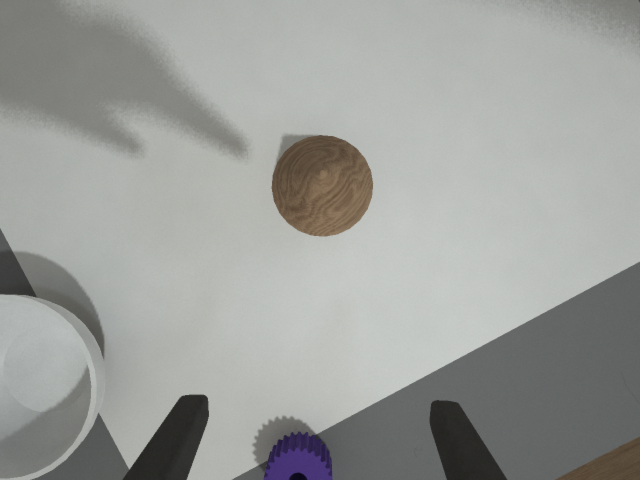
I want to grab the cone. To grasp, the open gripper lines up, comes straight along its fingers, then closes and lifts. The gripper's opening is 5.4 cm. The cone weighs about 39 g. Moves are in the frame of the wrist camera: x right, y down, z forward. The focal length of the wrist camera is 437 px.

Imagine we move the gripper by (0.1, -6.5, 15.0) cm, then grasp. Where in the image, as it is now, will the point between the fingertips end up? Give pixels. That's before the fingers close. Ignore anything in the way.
(321, 200)

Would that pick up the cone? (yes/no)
no
